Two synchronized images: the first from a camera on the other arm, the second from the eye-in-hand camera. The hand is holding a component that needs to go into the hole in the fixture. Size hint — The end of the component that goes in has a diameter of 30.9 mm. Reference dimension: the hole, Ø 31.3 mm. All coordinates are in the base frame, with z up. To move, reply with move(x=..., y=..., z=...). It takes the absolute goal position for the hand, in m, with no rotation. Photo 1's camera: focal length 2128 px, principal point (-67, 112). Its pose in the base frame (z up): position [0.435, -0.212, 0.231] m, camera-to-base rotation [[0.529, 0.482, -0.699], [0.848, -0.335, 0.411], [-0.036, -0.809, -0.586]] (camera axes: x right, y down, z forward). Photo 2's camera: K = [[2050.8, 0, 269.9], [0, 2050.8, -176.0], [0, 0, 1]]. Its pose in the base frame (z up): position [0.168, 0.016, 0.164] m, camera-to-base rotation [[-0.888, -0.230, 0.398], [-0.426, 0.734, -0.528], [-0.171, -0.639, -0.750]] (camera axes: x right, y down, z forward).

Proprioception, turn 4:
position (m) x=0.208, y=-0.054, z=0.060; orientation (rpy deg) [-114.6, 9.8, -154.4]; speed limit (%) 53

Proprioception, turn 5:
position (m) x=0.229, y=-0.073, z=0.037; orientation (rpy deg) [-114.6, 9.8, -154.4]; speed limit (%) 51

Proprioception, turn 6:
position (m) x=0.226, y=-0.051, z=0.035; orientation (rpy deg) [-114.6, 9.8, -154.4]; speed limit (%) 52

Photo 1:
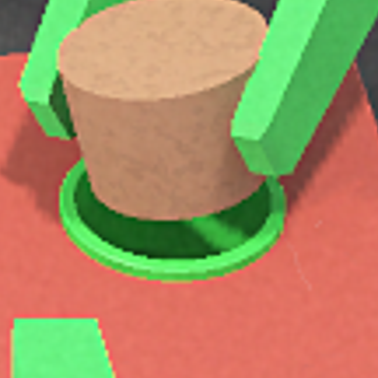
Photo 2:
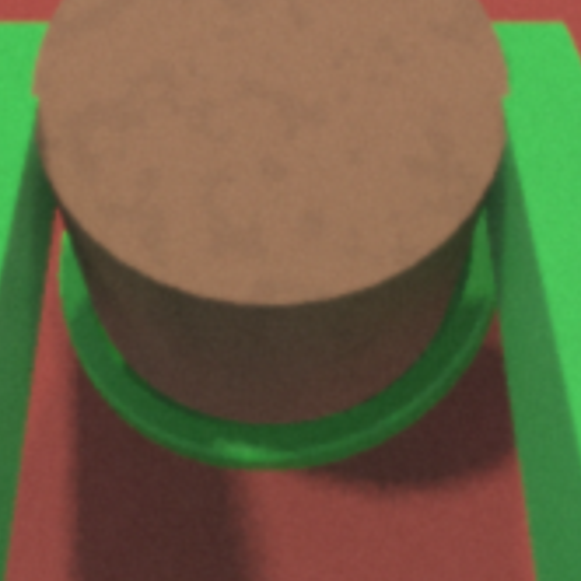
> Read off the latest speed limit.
52%
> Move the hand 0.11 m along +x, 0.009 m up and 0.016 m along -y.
move(x=0.336, y=-0.067, z=0.044)
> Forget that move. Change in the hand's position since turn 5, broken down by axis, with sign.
x=-0.003, y=0.022, z=-0.002
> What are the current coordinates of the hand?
x=0.226, y=-0.051, z=0.035
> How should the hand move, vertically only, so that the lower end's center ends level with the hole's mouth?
move(x=0.226, y=-0.051, z=0.031)
